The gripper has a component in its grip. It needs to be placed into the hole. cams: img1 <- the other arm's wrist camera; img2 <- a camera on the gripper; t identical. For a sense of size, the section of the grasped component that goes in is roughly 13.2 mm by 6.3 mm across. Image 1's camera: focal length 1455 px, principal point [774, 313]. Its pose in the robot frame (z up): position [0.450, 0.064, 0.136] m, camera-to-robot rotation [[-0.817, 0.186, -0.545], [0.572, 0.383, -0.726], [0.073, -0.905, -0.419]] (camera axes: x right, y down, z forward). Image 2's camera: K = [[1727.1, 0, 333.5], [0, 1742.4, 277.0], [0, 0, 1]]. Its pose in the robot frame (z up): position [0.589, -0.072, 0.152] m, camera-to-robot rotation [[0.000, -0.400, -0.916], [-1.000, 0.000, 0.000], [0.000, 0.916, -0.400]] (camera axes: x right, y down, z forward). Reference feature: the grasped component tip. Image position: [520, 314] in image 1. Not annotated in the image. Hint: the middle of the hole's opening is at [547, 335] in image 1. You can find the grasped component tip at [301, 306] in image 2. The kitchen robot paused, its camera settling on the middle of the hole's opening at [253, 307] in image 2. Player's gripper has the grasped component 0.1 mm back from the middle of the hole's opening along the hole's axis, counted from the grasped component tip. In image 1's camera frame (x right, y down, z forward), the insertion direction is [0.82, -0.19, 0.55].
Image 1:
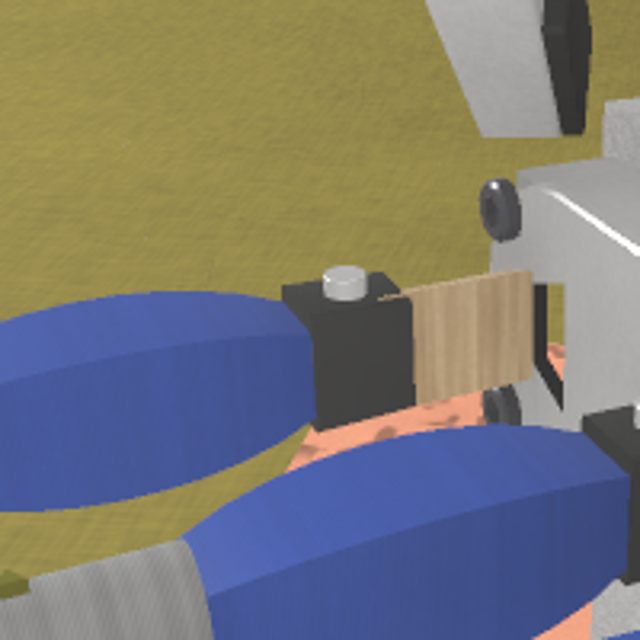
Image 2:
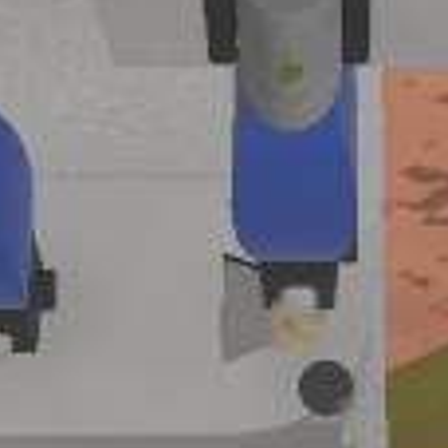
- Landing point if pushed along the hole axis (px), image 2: [302, 306]
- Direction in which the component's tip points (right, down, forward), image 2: [0.00, 0.40, 0.92]

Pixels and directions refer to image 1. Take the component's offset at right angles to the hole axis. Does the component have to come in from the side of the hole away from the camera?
Yes
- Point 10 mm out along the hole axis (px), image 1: [459, 354]
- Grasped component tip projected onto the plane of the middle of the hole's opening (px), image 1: [521, 313]
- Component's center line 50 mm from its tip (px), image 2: [293, 114]
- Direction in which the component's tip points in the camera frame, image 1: [0.82, -0.19, 0.55]
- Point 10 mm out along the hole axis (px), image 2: [249, 275]

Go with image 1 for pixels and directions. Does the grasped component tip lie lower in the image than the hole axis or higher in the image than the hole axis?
Higher
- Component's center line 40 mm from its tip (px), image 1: [134, 392]
